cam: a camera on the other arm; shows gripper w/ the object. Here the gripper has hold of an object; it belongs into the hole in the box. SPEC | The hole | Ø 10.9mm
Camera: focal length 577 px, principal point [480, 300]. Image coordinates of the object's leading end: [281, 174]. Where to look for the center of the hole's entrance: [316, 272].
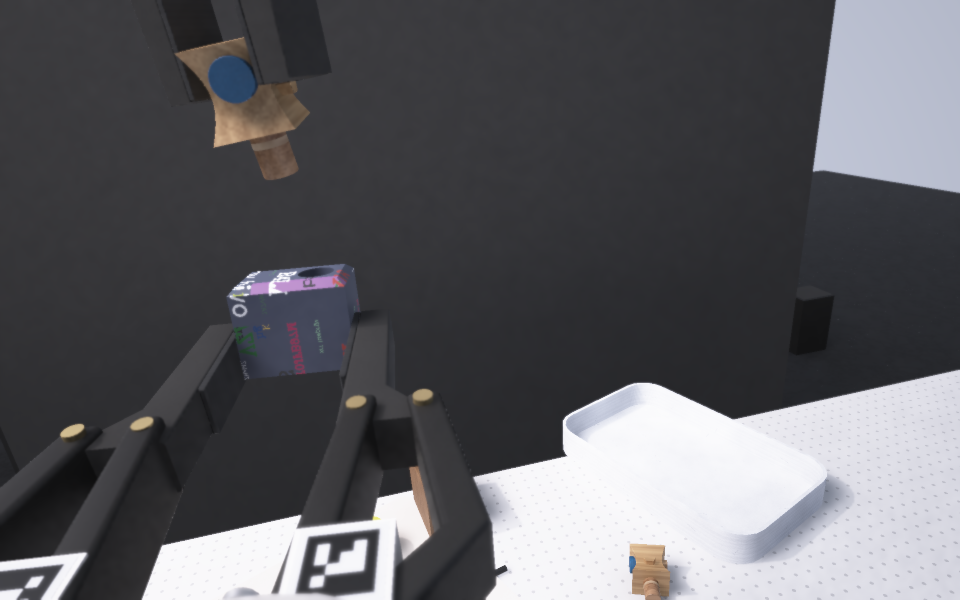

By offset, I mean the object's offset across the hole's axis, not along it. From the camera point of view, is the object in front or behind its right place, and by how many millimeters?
In front, 6.4 mm
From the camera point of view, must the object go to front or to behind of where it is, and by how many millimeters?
To behind, 6.4 mm
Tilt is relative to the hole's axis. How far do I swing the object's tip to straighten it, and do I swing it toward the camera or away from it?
8°, toward the camera
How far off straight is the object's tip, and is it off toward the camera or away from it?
8°, away from the camera
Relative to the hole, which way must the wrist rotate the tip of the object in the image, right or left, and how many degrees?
Left, 10 degrees
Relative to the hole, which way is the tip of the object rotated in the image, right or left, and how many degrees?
Right, 10 degrees
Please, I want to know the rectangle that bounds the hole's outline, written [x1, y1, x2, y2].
[297, 267, 334, 277]
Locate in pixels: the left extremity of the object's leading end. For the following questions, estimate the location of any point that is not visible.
[265, 178]
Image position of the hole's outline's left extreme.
[297, 274]
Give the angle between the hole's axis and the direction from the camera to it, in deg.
76
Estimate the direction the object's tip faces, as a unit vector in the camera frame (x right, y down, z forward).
[0.19, 0.86, 0.48]
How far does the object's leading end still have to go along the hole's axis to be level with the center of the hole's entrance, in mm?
30.3 mm
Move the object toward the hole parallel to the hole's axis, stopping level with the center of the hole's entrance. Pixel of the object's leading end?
[300, 279]
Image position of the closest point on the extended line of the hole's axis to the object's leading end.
[298, 170]
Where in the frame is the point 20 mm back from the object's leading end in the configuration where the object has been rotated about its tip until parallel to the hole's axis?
[268, 97]
